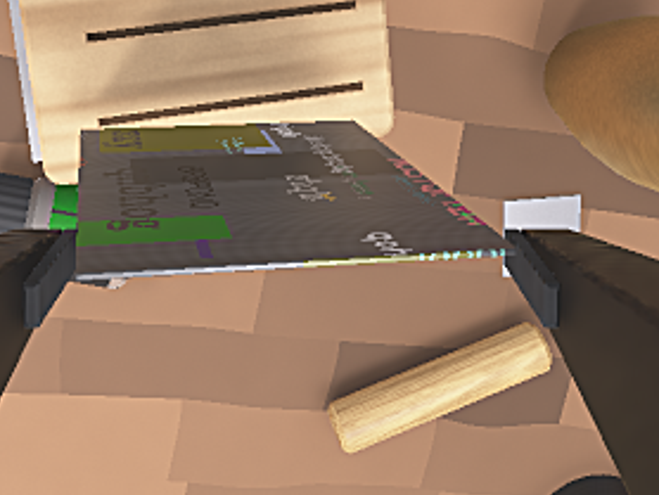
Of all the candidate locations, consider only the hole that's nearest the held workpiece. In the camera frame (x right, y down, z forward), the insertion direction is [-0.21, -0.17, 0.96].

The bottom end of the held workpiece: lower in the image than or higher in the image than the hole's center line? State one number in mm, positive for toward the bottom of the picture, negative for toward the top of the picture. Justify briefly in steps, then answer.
Leading end at (219, 126), hole at (234, 103)
Gap along the axis ≈ 7.2 mm
Pushed straight in, it lands at (214, 119)
Its miss has a component of 14.6 px toward the bottom of the picture
Scale that way ≈ 4.82 px/mm
Offset = 14.6 / 4.82 = 3.0 mm
Answer: 3.0

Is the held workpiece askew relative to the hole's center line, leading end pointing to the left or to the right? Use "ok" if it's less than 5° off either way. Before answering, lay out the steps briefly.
Leading end at (219, 126)
50 mm back along its center line: (258, 189)
If it were straight, that would be at (268, 194)
The difference has a component of 9.3 px to the left
At about 6.47 px/mm, that's 9.3 / 6.47 = 1.4 mm
Its rear end leans asin(1.4 / 50) = 2° that way, so its leading end points to the right
Answer: ok

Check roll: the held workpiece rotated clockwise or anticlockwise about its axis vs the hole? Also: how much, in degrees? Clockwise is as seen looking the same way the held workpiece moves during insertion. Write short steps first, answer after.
Across its leading end, its midline runs from (87, 131) to (346, 122)
Matched to the hole, that would run from (88, 144) to (346, 109)
So it's rolled about 6° clockwise
Answer: 6° clockwise

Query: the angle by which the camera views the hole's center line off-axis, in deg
14

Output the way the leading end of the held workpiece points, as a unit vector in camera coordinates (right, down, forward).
[-0.18, -0.16, 0.97]

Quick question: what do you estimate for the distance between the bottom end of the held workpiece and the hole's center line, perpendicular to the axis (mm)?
5.1
